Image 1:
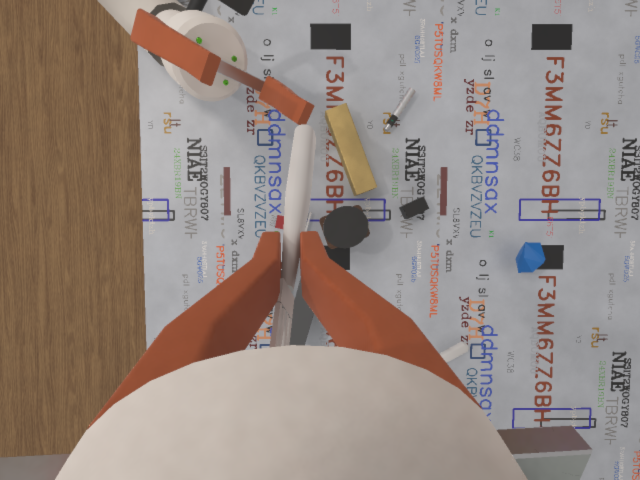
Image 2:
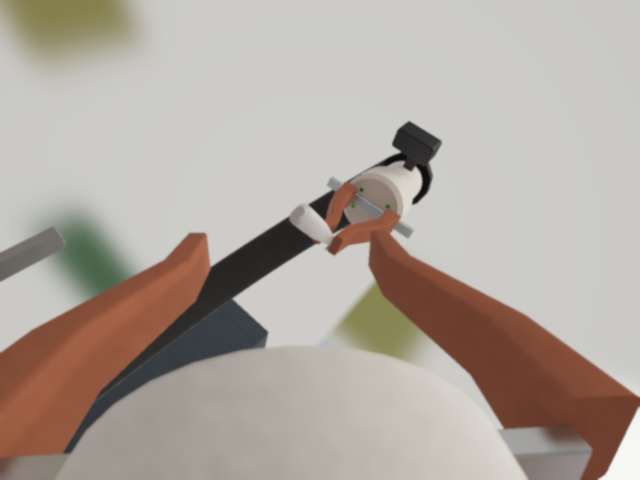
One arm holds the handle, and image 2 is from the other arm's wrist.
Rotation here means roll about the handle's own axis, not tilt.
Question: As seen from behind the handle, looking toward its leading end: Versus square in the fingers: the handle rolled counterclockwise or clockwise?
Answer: counterclockwise

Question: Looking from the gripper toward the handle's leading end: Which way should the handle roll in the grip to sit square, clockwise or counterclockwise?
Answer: clockwise

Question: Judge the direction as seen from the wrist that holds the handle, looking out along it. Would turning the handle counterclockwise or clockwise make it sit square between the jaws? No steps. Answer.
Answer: clockwise
